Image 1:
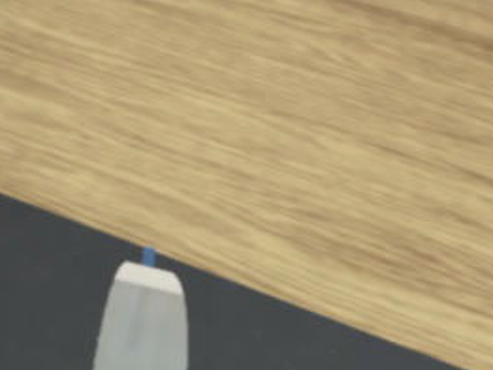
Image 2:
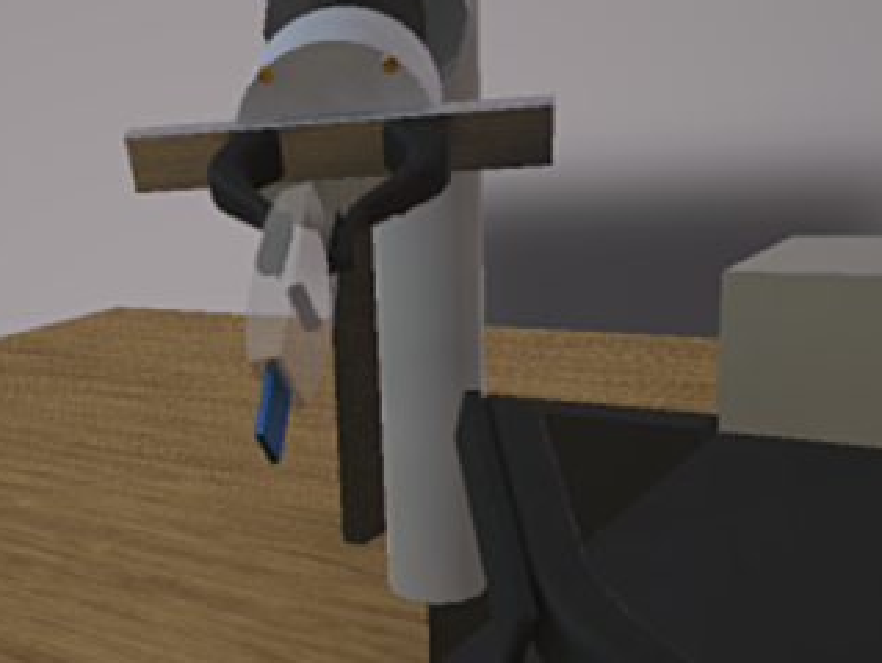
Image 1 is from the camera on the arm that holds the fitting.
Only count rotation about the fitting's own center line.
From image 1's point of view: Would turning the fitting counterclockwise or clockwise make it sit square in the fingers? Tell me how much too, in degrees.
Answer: 14° counterclockwise
